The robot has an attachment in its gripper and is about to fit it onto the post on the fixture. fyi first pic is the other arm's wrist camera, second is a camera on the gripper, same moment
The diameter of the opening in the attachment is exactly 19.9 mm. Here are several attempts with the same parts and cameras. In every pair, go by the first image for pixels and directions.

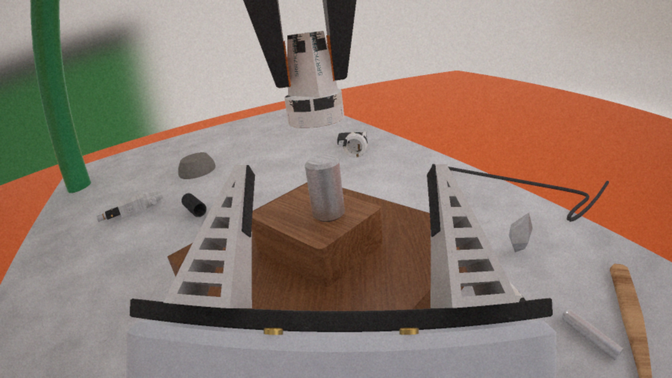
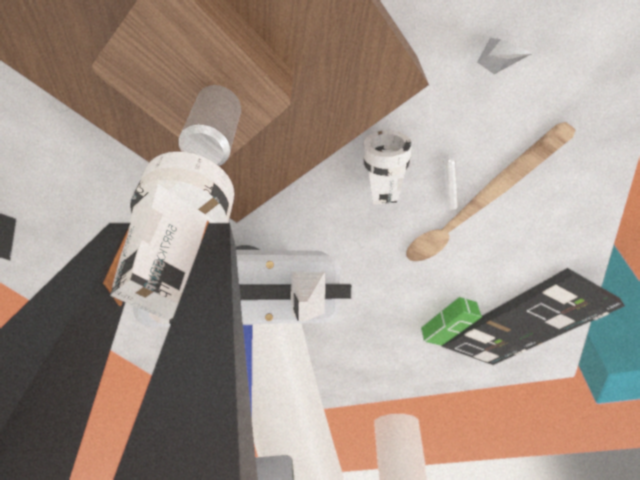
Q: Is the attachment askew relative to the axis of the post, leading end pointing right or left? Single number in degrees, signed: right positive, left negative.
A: 0
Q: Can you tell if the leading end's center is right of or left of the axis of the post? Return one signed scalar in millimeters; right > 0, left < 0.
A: 0.0
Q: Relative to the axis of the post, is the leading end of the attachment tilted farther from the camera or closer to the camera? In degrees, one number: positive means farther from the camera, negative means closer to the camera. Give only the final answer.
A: 0
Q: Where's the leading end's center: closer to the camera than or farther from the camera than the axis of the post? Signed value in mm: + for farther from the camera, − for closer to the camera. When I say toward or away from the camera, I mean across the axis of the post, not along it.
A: 0.0
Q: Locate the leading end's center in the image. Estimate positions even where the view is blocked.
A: [316, 120]
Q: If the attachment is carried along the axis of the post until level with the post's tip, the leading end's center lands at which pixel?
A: [321, 159]
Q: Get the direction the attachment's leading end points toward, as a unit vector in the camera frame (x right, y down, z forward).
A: [0.11, 0.90, 0.43]

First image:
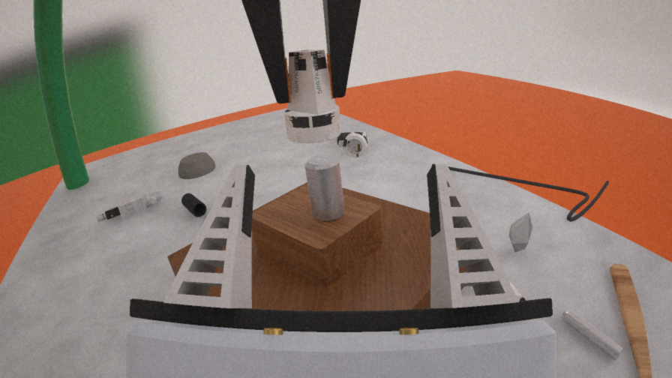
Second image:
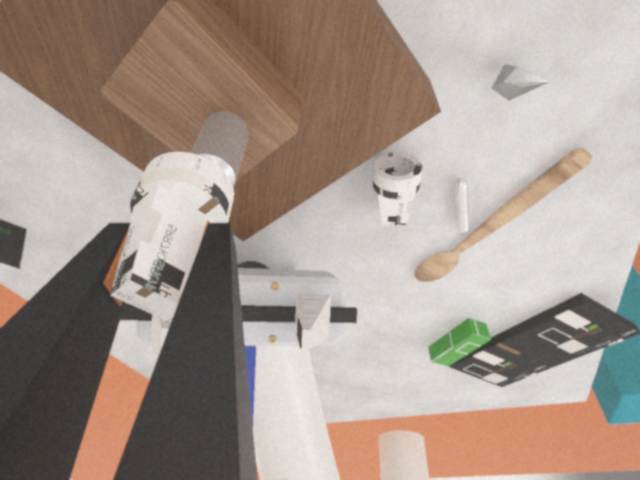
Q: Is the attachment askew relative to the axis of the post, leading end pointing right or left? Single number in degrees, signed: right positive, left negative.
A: -2
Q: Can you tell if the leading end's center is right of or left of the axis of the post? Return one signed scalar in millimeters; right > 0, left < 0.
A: -2.1
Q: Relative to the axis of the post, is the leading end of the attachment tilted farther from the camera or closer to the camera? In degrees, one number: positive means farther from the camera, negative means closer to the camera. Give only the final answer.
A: 1
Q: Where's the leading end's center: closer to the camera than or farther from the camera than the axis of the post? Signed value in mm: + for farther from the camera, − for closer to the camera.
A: 5.6
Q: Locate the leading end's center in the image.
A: [314, 134]
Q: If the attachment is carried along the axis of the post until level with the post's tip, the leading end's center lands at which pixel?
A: [316, 156]
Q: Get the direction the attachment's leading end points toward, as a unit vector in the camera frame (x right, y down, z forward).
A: [0.07, 0.90, 0.44]

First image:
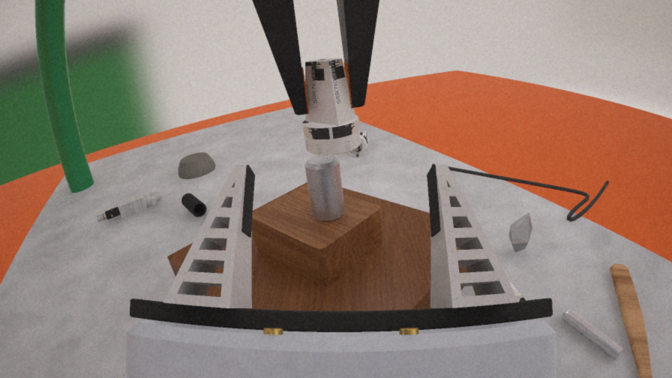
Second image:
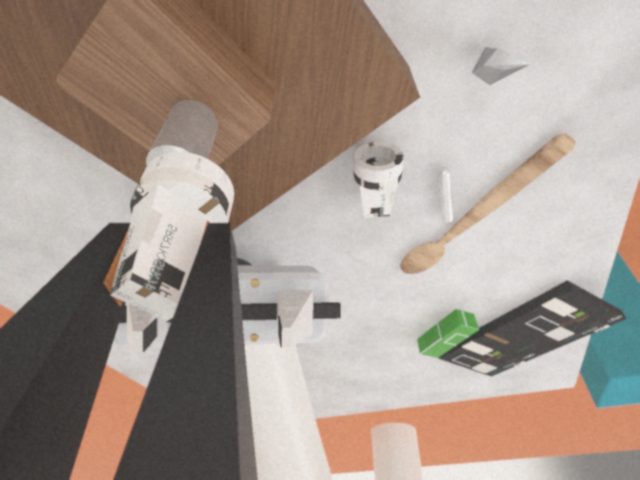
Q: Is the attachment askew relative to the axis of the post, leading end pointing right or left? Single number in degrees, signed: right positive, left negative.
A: 0
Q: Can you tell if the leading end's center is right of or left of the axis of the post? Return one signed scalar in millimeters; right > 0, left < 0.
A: 7.1
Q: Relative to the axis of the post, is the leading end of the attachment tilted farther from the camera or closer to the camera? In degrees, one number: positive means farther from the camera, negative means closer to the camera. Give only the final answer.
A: 0
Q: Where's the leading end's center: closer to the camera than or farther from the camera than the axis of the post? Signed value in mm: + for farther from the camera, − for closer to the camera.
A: -0.8
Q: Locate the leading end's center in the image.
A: [333, 145]
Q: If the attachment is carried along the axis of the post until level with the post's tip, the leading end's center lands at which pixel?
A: [334, 158]
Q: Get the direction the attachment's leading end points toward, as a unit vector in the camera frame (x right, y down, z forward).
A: [0.11, 0.90, 0.43]

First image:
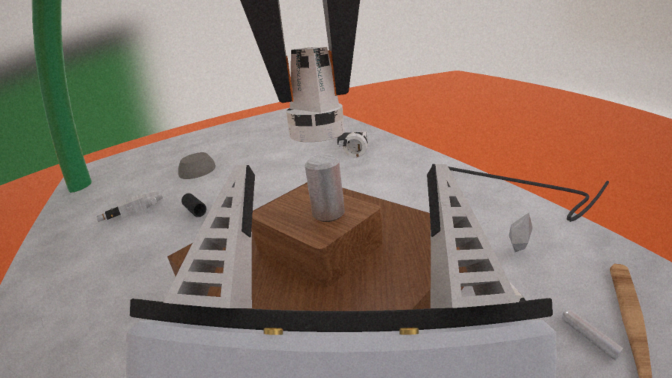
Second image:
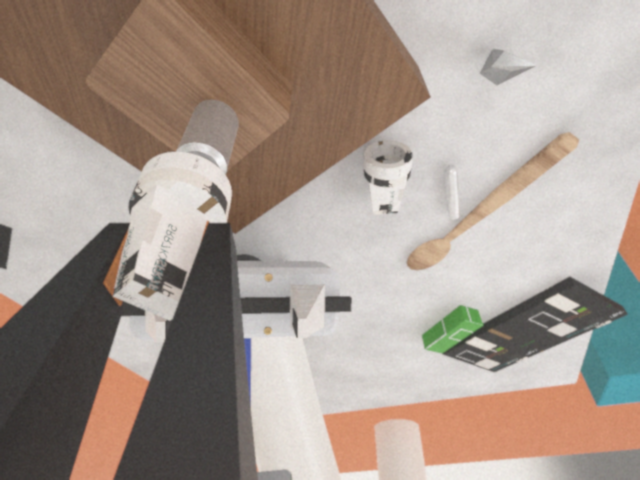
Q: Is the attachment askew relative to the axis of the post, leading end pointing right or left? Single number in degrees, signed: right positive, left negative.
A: -2
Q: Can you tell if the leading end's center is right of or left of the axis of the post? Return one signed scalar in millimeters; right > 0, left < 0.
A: -0.6
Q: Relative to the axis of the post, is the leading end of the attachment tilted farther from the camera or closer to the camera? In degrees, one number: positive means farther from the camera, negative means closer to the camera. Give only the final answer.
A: 0
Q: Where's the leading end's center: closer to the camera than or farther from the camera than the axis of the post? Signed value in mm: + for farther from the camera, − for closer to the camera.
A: 2.1
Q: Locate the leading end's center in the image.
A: [316, 133]
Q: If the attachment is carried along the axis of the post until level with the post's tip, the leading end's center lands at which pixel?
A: [320, 158]
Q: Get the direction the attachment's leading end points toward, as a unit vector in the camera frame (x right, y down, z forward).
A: [0.07, 0.90, 0.43]

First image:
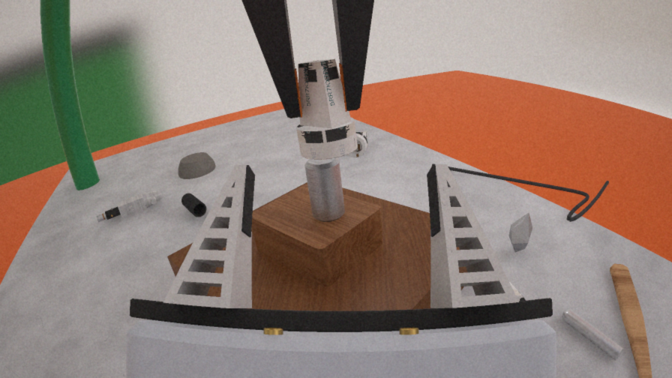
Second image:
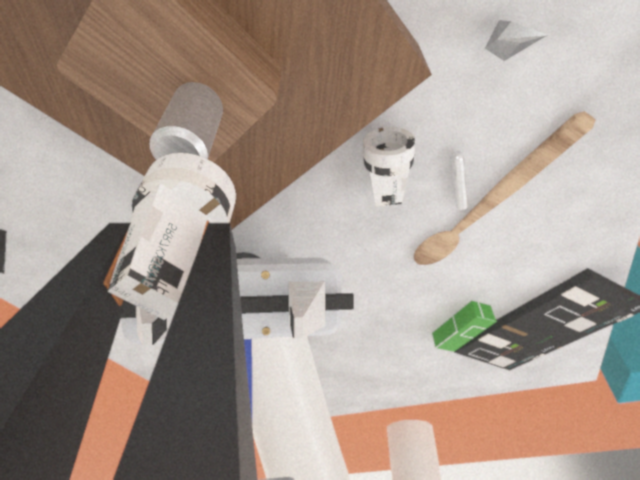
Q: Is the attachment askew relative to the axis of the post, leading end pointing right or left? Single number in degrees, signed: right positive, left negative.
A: 1
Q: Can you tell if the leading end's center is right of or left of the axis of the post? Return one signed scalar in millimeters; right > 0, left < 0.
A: 4.5
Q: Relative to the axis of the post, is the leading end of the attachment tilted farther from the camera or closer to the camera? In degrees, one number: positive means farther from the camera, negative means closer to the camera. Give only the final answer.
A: -3
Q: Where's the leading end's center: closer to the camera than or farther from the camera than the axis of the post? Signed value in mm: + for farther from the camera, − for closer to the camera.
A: -8.6
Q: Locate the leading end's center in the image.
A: [329, 150]
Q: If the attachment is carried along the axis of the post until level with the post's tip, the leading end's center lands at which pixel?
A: [330, 164]
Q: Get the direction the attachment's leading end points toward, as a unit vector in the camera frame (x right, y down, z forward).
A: [0.13, 0.91, 0.39]
